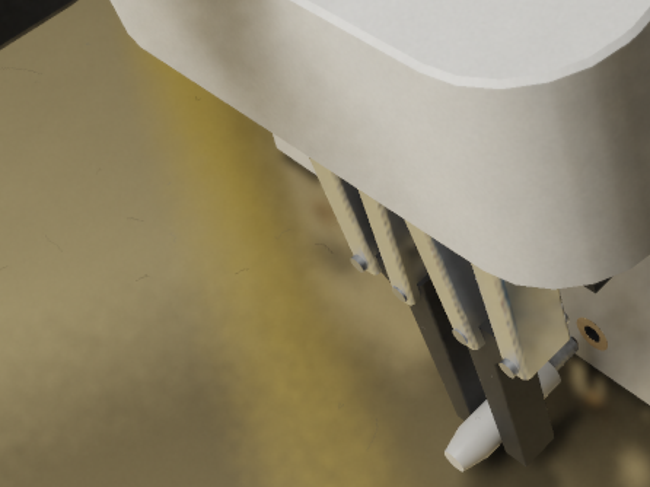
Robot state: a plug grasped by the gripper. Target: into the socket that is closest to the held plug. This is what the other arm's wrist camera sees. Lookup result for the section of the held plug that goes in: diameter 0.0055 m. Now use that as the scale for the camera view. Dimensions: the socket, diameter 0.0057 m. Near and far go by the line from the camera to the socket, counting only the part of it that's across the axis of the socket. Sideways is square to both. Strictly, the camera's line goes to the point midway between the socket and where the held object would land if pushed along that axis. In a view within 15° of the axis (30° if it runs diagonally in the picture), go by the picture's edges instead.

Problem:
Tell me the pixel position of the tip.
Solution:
(573, 340)
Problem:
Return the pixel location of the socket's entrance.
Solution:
(592, 333)
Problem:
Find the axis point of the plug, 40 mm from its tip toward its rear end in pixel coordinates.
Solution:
(469, 445)
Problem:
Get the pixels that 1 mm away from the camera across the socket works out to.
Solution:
1.6
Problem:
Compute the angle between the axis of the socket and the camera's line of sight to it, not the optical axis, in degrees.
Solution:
65°
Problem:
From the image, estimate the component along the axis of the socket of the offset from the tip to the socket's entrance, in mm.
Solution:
4.7 mm
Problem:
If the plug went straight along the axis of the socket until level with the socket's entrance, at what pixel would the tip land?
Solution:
(584, 329)
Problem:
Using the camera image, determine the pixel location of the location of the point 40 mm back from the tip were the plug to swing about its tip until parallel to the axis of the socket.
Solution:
(468, 438)
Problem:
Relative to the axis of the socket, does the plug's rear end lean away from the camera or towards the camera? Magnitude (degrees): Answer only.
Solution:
Away, 4°
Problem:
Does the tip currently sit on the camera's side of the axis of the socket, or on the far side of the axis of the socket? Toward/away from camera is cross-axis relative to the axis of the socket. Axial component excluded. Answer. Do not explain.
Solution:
Far side
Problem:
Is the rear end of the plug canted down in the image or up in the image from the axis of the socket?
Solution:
Down
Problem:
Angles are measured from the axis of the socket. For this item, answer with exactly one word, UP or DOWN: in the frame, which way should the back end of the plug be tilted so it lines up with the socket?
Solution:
UP
